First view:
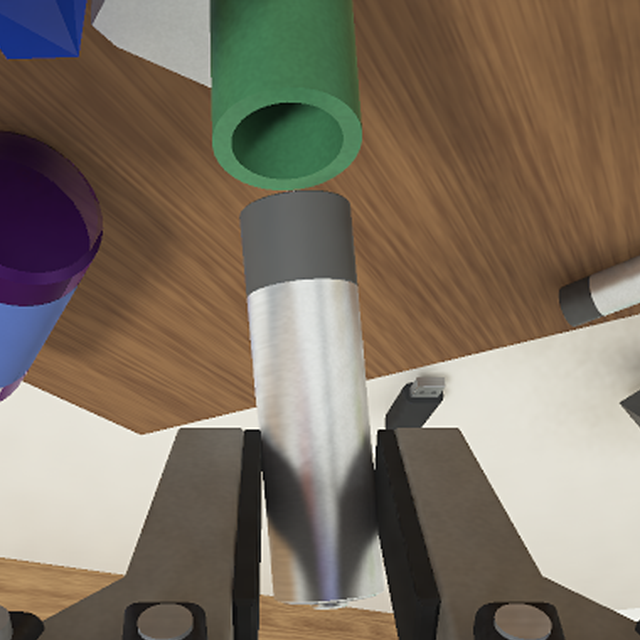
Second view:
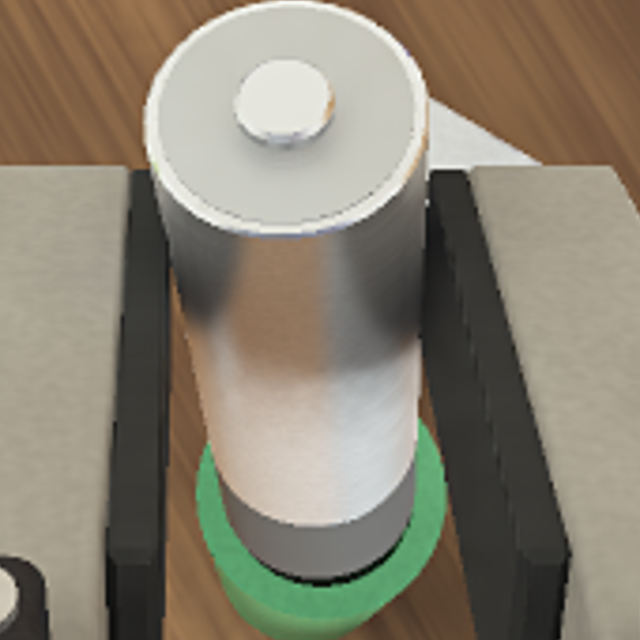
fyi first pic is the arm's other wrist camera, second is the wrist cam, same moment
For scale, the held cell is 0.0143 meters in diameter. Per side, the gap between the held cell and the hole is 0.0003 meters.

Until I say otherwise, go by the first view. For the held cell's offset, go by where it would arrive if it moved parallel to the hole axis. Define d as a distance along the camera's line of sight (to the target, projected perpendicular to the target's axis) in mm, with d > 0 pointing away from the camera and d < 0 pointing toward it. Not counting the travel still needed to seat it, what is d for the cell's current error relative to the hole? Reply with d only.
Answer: -0.8
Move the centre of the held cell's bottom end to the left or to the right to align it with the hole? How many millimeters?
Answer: 0.5 mm left
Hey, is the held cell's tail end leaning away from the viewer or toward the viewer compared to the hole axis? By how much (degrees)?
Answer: 16° away
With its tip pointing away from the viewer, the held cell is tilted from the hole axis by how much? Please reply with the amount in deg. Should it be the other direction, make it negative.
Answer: -16
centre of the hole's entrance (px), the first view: (287, 143)
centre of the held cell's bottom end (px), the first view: (294, 209)
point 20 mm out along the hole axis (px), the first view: (293, 277)
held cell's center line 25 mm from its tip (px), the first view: (312, 403)
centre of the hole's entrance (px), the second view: (320, 493)
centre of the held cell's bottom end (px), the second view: (318, 488)
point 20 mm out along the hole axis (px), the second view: (329, 460)
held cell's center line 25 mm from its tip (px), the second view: (305, 336)
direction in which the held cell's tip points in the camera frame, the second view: [0.09, 0.45, 0.89]
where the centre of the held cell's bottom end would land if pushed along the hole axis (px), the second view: (314, 503)
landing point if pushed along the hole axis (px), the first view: (291, 139)
